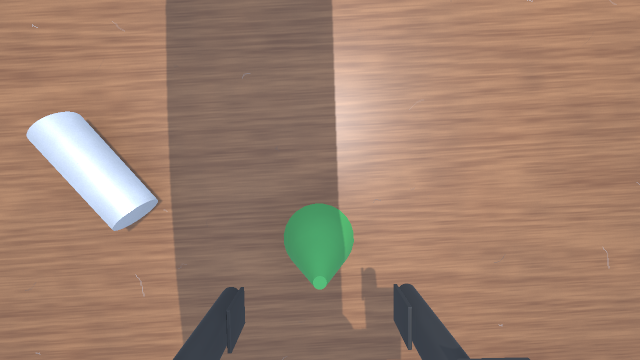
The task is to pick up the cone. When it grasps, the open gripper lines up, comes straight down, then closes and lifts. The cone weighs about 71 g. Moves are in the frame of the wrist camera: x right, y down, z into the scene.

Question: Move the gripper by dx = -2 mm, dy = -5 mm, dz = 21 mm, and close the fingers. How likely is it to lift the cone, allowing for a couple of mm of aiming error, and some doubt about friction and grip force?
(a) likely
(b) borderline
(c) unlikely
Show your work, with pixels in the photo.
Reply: Open fingertips: [252, 276] and [379, 274]
Their height above the table: 79 mm
Way in: clear.
The fingers overlap it by 5 mm from their tips.
Width at the pads: 9 mm
Once gripped, the pads press on it about 15° from head-on.
Weight: about 71 g
Center of mass: [319, 247], 1 mm horizontally from the middle of where it's gripped
The pads can hold that.
Answer: a

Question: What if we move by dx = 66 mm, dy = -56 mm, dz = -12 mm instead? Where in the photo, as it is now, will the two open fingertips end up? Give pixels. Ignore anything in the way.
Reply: [400, 179] and [563, 176]

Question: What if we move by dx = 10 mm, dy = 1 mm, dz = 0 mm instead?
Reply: [267, 307] and [415, 304]
